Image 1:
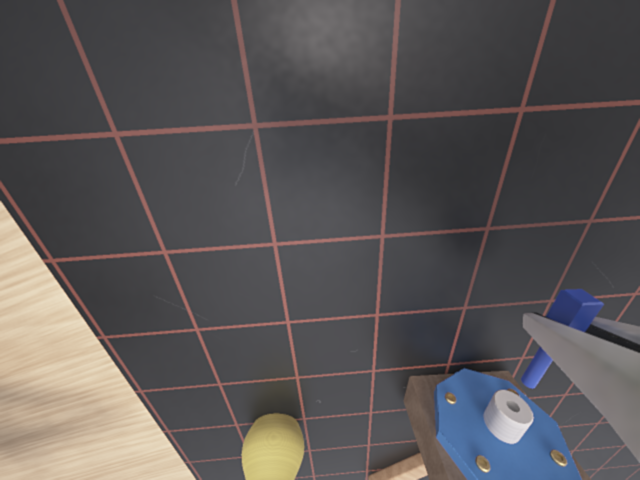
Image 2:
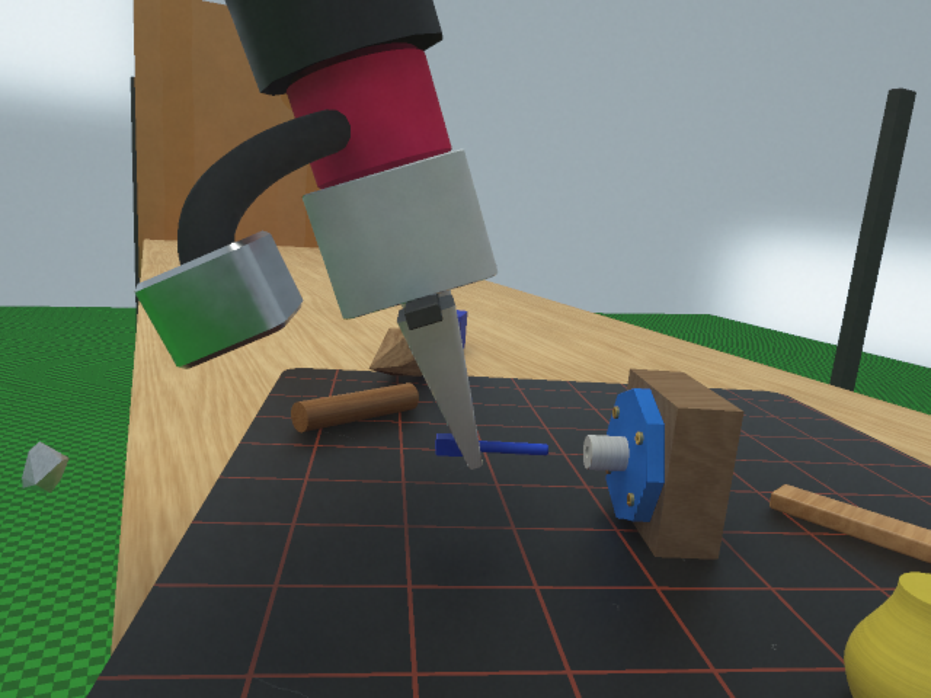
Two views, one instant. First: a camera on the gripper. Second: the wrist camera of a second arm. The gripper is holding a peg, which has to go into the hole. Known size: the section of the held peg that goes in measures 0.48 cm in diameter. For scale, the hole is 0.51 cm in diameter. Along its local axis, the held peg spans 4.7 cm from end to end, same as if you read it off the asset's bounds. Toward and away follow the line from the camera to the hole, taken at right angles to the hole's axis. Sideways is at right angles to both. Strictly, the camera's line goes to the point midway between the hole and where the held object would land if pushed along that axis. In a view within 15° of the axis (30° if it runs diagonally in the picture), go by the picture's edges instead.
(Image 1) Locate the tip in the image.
(527, 383)
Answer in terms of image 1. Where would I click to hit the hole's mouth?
(513, 406)
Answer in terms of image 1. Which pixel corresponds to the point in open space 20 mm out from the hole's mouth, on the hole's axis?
(530, 378)
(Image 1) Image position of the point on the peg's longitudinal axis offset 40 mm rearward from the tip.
(572, 311)
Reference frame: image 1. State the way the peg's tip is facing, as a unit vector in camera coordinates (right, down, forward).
[0.00, 0.89, 0.46]
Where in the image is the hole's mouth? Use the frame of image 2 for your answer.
(587, 452)
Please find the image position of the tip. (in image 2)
(547, 449)
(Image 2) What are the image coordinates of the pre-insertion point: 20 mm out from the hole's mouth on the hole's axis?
(540, 449)
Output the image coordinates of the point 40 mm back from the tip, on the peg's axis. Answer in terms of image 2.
(452, 445)
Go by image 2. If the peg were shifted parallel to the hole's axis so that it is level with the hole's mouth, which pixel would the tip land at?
(587, 452)
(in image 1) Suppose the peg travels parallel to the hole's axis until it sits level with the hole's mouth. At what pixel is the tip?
(513, 406)
